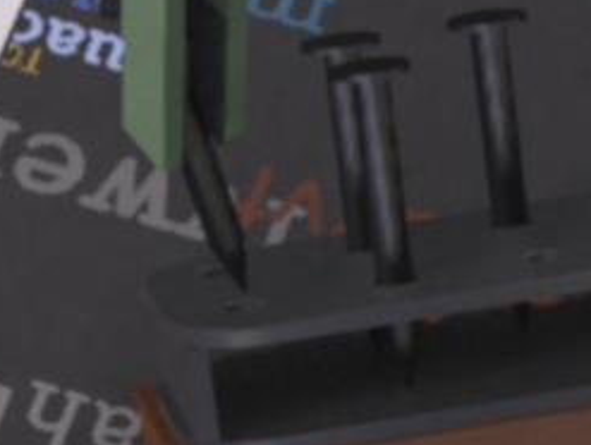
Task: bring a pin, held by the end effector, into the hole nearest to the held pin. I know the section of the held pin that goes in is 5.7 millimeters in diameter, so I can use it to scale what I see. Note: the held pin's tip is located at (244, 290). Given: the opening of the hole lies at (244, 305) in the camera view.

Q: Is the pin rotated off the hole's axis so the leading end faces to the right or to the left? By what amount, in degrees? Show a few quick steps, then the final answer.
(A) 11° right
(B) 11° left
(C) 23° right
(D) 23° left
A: Leading end at (244, 290)
20 mm back along its center line: (203, 174)
If it were straight, that would be at (227, 161)
The difference has a component of 25.5 px to the left
At about 6.76 px/mm, that's 25.5 / 6.76 = 3.8 mm
Its back end leans asin(3.8 / 20) = 11° that way, so its leading end points to the right
=> A
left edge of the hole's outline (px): (223, 307)
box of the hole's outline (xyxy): [223, 299, 264, 311]
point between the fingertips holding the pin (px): (183, 131)
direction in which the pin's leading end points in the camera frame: [0.32, 0.88, 0.36]
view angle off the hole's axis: 75°
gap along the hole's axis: 2.3 mm
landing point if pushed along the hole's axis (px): (246, 305)
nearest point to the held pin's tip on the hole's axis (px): (242, 290)
